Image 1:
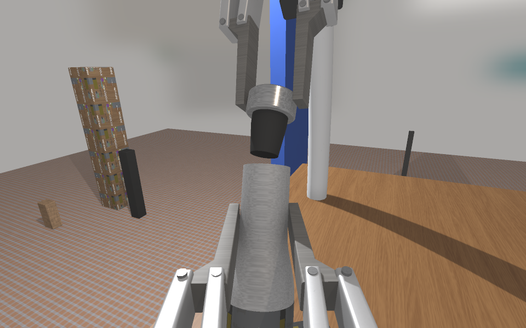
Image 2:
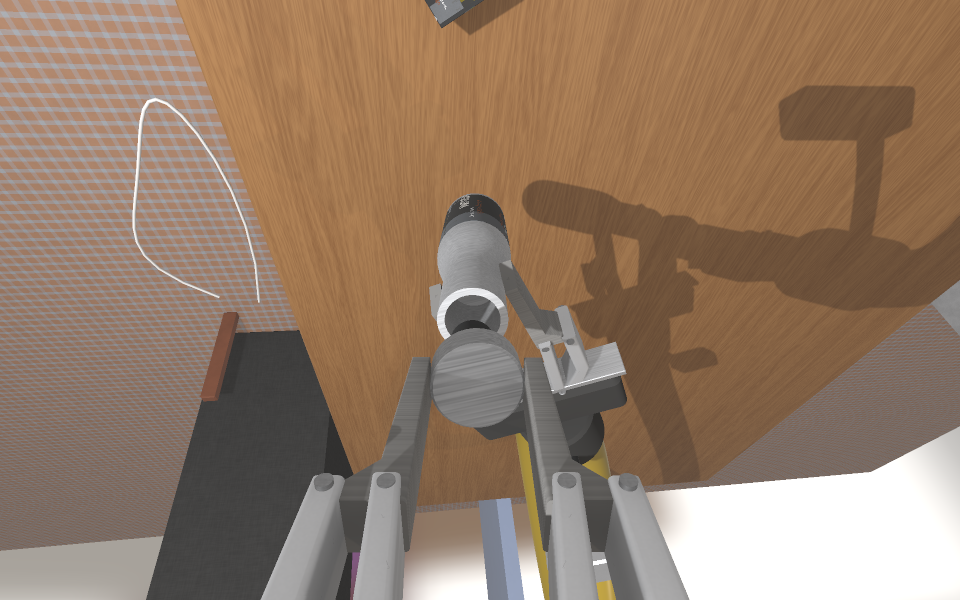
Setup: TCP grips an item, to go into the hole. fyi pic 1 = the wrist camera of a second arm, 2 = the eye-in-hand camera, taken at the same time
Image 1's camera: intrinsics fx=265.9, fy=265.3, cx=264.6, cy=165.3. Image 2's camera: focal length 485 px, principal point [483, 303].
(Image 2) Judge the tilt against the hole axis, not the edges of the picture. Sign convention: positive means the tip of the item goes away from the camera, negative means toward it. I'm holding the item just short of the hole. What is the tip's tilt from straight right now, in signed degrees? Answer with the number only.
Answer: 6.3

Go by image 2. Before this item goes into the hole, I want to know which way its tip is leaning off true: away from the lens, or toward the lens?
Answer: Away from the lens

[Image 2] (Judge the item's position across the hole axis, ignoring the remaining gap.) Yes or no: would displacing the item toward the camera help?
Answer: Yes

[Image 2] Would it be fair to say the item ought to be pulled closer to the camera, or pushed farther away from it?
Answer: pulled

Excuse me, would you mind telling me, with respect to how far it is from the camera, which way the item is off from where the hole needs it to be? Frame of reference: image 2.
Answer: Too far from the camera

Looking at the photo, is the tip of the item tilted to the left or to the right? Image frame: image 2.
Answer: To the left.
